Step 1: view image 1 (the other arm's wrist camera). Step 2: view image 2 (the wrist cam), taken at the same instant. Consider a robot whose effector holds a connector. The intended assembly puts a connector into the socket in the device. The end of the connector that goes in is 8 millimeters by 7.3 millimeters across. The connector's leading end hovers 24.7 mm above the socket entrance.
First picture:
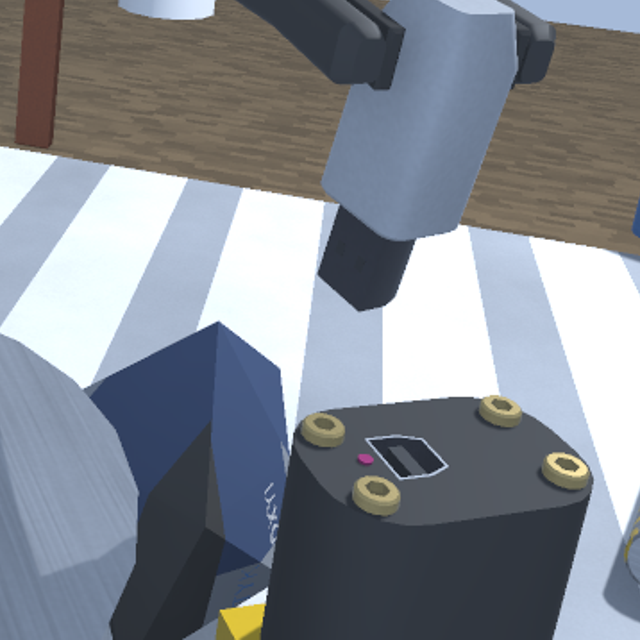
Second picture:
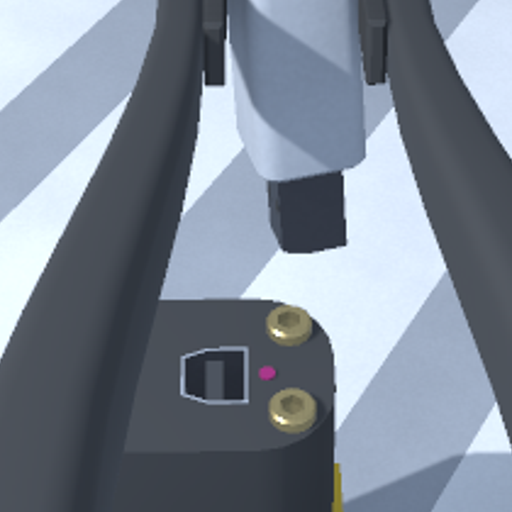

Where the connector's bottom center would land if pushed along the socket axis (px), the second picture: [305, 382]
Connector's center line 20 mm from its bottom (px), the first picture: [406, 150]
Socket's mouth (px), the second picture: [214, 375]
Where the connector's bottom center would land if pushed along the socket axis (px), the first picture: [328, 458]
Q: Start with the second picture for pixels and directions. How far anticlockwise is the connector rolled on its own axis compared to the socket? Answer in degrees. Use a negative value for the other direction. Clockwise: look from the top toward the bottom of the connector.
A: 14
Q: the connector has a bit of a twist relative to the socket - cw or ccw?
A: ccw
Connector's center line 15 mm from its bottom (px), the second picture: [299, 123]
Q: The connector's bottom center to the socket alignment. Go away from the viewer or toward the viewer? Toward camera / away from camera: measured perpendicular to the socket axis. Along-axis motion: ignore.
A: Away
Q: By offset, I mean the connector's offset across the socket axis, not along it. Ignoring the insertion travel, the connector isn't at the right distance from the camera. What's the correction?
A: Move it farther from the camera.
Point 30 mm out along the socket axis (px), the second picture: [208, 193]
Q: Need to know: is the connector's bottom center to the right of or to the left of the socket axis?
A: Right
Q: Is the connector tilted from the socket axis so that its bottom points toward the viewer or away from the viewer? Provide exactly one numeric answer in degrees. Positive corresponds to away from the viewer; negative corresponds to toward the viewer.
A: -9
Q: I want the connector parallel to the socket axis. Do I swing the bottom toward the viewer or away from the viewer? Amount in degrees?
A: 9° away
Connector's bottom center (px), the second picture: [306, 234]
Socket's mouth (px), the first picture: [408, 455]
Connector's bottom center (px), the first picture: [358, 290]
